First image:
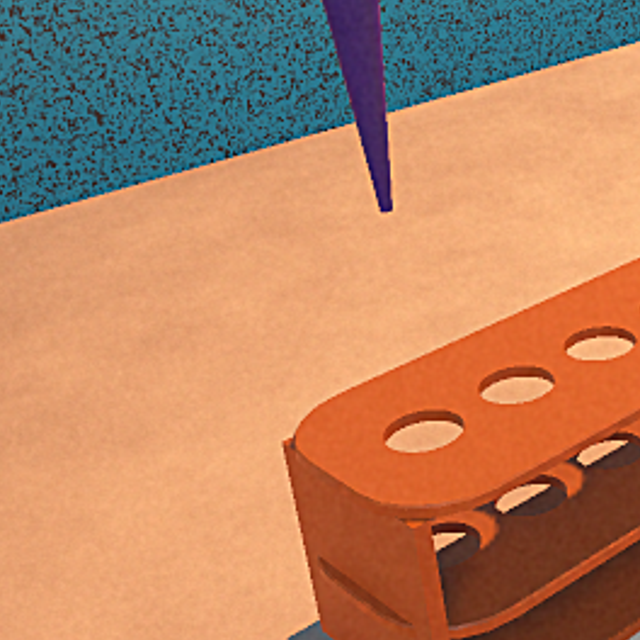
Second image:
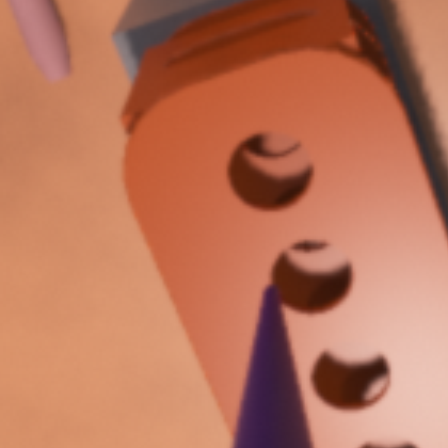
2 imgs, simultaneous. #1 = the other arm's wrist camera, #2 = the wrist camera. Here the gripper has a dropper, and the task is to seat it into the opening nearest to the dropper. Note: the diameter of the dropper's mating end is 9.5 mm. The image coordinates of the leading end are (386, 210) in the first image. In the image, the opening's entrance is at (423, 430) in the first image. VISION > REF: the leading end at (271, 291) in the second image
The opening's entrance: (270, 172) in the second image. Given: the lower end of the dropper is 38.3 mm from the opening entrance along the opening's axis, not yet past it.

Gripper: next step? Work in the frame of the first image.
It's lined up and straight, so push it straight in.
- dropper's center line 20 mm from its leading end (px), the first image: (364, 81)
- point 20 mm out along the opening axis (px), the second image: (270, 227)
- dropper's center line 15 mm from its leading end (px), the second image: (271, 358)
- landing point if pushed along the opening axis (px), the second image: (270, 170)
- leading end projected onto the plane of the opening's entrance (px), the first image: (422, 430)
